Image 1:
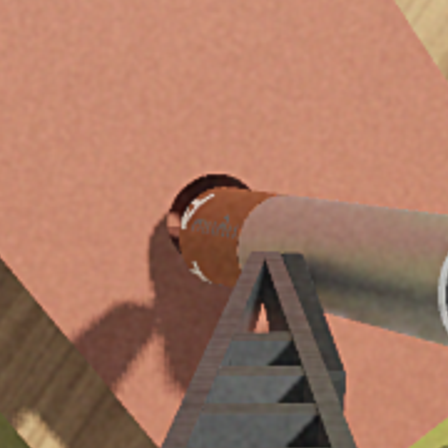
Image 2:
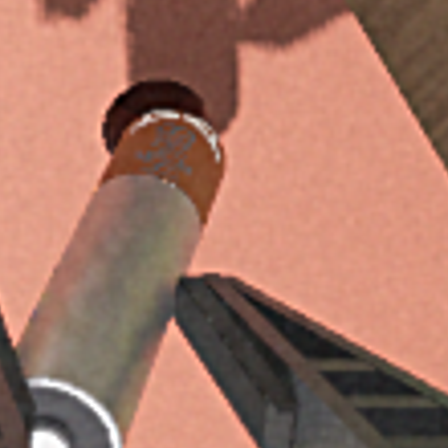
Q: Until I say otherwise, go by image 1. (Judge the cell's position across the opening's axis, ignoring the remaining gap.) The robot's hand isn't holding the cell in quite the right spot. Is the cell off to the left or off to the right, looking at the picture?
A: It's off to the left.

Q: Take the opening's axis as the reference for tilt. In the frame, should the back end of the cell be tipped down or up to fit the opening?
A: down

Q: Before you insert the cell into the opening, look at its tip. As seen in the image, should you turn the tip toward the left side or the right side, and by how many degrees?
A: The right side, 14 degrees

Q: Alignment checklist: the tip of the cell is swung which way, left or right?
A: left

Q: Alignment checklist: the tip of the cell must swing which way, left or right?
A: right
